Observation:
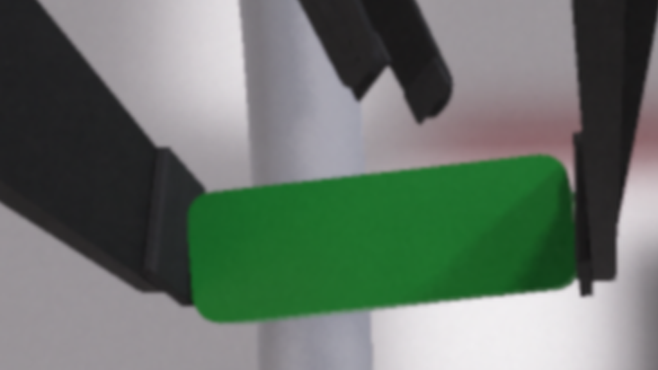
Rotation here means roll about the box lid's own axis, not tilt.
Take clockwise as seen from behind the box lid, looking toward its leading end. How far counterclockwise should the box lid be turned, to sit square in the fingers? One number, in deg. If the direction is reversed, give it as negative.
-4.5

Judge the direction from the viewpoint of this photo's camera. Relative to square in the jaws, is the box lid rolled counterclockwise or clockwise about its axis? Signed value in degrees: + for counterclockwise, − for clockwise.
4.5

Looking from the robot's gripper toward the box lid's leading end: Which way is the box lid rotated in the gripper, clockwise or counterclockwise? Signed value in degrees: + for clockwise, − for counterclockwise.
-4.5
